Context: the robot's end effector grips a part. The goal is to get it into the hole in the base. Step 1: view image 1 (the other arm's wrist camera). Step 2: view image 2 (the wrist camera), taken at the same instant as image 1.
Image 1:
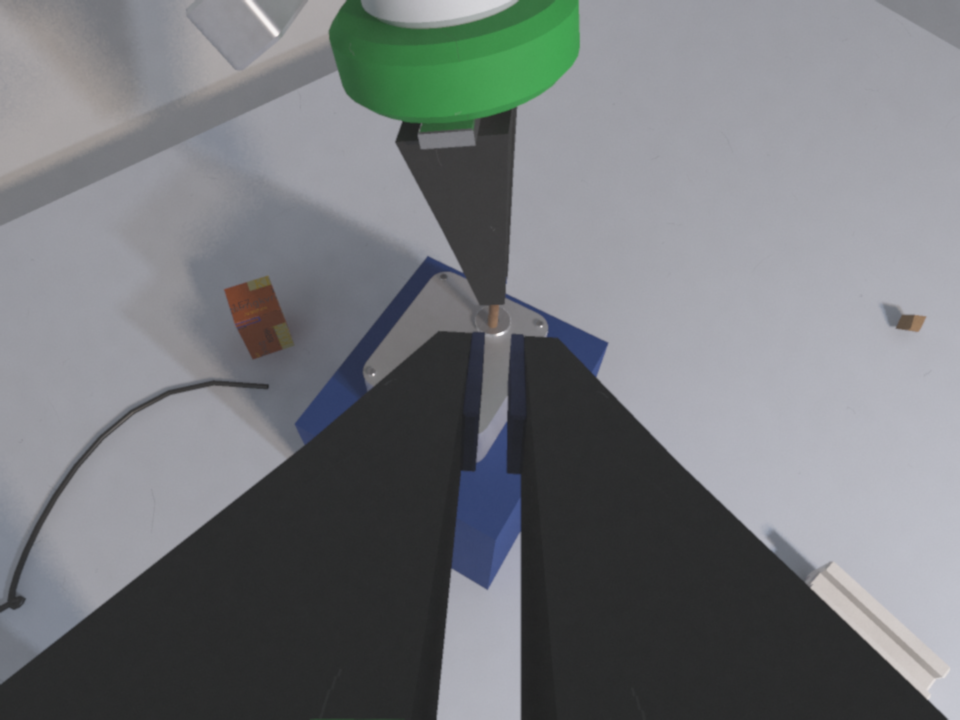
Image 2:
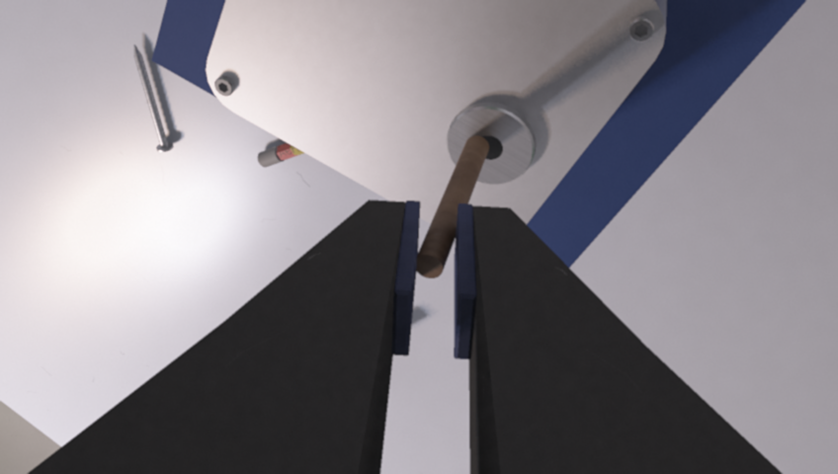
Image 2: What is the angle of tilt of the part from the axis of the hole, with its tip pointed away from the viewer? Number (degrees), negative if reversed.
0
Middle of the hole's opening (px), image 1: (492, 320)
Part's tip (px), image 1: (492, 323)
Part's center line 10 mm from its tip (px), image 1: (493, 312)
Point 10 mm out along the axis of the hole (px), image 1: (493, 308)
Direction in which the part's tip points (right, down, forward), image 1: [-0.03, 0.50, 0.86]
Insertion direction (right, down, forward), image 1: [-0.03, 0.50, 0.86]
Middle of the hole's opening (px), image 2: (489, 147)
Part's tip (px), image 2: (477, 146)
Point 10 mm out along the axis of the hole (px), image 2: (479, 173)
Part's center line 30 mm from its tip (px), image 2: (442, 232)
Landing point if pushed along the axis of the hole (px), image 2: (477, 146)
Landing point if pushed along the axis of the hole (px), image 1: (492, 324)
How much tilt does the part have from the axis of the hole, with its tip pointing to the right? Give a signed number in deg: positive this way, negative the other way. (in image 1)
0
